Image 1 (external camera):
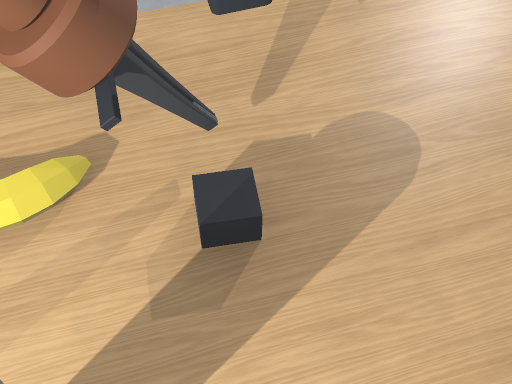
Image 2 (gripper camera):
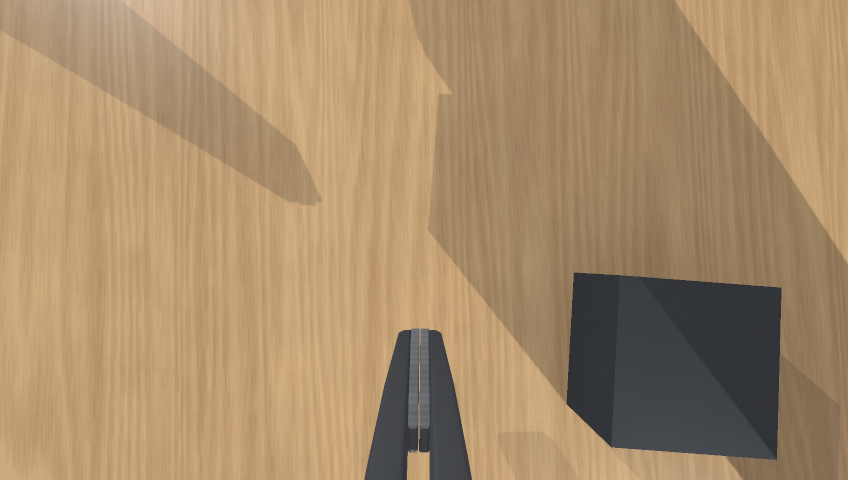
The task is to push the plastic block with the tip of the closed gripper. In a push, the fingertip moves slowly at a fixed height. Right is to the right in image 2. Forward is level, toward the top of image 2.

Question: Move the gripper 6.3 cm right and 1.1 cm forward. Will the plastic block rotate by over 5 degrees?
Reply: Yes

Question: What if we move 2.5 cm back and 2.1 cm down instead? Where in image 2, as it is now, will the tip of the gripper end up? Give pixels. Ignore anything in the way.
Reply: [420, 410]

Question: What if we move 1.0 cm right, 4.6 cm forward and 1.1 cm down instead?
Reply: [453, 170]

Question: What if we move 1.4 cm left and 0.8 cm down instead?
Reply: [368, 334]
